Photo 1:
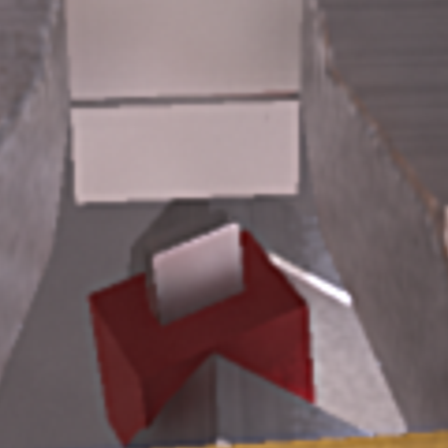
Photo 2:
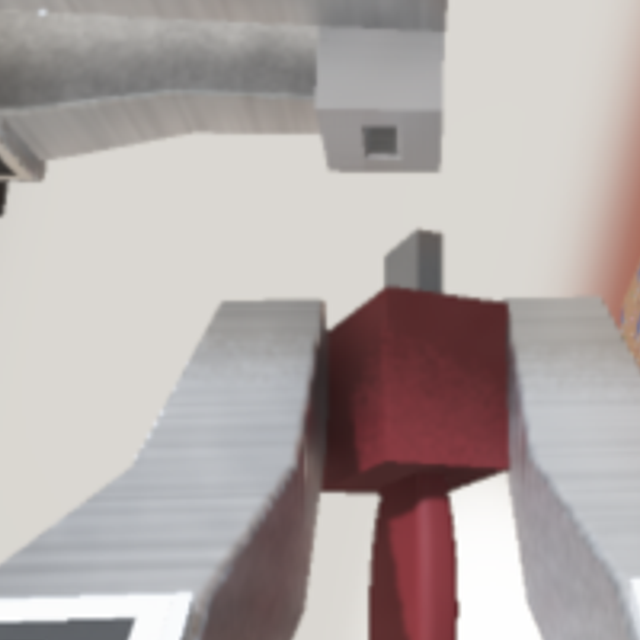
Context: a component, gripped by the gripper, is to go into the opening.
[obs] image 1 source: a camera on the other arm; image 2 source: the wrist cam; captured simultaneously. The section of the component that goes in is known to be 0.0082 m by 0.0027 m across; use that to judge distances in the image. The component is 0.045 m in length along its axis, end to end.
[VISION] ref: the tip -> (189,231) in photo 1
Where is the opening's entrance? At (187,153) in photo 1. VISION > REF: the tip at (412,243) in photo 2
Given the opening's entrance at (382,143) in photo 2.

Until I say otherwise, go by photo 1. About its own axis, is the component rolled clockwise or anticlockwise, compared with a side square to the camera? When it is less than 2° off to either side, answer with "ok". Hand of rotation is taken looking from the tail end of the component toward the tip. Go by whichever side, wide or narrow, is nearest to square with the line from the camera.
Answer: clockwise
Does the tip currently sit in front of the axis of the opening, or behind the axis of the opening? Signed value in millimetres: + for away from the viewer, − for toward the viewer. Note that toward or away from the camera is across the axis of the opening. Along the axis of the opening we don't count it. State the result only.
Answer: +3
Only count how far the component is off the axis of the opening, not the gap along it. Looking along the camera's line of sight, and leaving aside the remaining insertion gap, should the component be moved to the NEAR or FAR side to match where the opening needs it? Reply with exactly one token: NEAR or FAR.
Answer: NEAR
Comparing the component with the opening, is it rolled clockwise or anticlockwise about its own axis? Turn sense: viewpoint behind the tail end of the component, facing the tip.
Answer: clockwise
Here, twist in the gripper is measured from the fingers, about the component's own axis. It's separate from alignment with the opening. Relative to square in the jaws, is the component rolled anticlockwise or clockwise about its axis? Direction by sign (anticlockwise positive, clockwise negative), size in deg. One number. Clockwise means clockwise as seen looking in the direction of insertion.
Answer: -24.1
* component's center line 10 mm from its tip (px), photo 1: (199,318)
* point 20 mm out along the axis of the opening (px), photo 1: (189,339)
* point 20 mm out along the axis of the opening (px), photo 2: (378,337)
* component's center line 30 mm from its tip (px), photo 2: (412,557)
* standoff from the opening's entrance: 11 mm
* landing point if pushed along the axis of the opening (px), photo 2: (414,143)
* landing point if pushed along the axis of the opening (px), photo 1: (187,131)
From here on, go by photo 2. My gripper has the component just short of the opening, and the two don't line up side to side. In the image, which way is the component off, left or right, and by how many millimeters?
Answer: Right, 3 mm
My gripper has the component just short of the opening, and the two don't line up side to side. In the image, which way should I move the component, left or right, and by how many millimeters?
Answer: Left, 3 mm
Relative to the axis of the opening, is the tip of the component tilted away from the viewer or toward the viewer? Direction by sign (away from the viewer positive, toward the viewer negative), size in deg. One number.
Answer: +4.6
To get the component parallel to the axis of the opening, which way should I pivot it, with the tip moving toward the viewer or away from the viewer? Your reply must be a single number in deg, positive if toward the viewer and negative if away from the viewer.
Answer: +4.6
